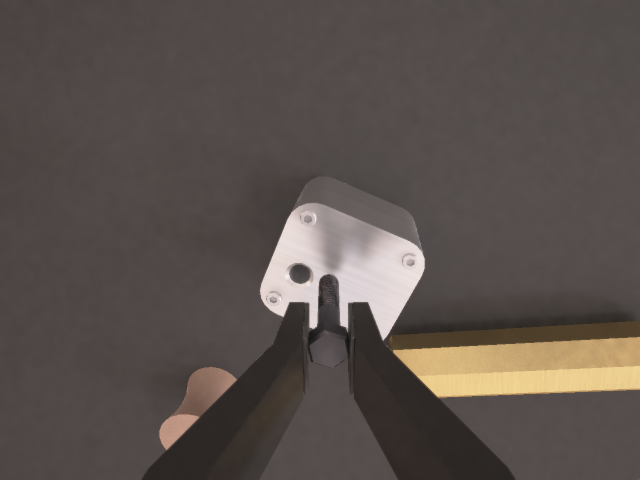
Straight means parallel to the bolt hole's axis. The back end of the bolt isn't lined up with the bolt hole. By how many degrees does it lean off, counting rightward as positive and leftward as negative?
+5°
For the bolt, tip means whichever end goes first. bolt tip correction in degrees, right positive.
5
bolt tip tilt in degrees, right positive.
-5
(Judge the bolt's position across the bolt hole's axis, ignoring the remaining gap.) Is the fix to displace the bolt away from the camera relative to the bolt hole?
Yes
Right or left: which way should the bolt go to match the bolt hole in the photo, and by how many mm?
Left, 9.2 mm
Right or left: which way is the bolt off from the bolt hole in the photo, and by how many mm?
Right, 9.2 mm
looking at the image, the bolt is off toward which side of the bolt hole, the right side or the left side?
the right side
